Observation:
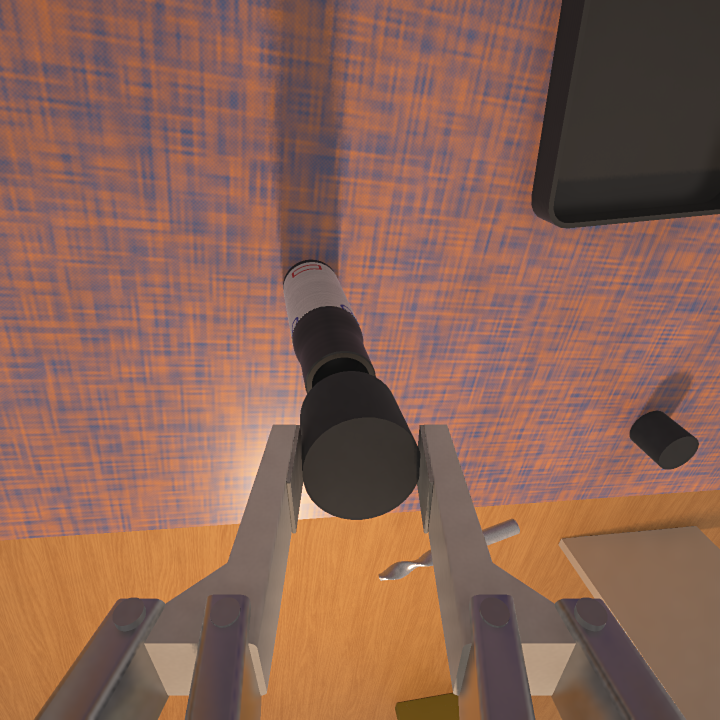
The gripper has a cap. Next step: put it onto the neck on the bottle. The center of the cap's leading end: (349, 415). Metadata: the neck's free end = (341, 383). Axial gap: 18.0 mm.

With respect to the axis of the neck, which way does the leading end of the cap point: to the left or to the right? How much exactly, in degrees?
1 degree right
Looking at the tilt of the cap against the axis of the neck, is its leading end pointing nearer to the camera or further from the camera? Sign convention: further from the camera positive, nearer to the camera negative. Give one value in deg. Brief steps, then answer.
If it were straight, the cap would be seen about 39° from end-on
It's seen about 29° from end-on
Its tail end leans 39 - 29 = 10° nearer to the camera, so its leading end points further from the camera
Answer: 10
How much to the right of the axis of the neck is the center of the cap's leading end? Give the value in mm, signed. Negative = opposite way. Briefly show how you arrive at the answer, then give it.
Leading end at (349, 415), neck at (341, 383)
Gap along the axis ≈ 18.0 mm
Pushed straight on, it lands at (339, 383)
Its miss has a component of 2.2 px to the left
Scale that way ≈ 2.98 px/mm
Offset = 2.2 / 2.98 = 0.7 mm
Answer: -0.7
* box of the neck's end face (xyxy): [307, 353, 374, 410]
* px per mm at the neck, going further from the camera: 2.4
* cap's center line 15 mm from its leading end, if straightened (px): (359, 448)
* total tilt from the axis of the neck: 10 degrees
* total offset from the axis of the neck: 0.7 mm
